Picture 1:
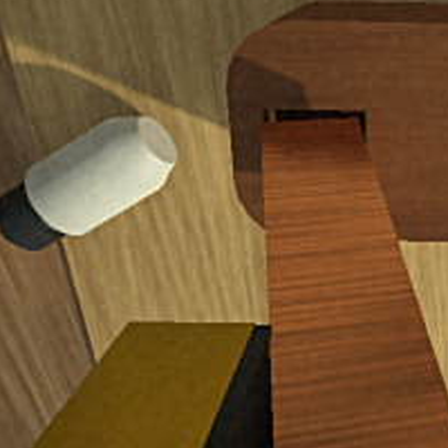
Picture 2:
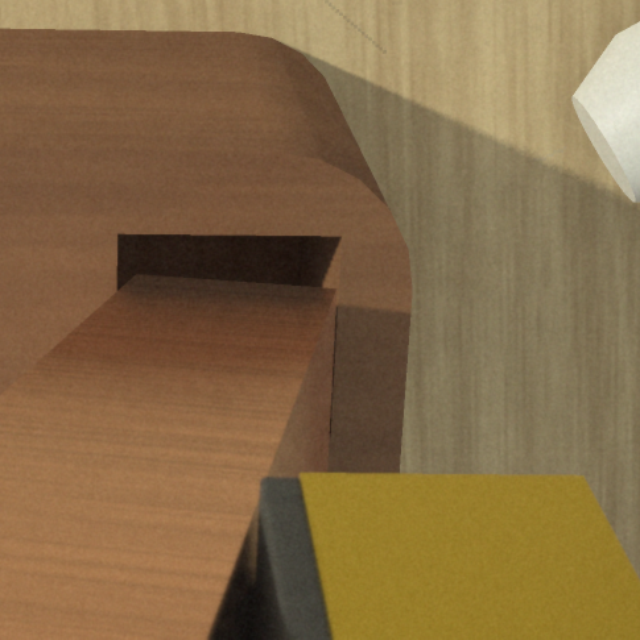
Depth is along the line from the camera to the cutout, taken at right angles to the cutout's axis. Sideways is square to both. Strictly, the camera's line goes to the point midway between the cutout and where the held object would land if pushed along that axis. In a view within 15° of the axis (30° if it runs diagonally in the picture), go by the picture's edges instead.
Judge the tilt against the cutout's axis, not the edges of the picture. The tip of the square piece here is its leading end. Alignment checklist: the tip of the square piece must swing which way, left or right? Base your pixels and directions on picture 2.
left
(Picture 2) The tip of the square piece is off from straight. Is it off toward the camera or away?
away
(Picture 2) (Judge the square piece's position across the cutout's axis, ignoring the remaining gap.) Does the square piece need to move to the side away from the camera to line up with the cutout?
No
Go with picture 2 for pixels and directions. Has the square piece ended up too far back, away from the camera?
Yes
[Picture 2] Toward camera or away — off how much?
1.3 mm away from the camera.
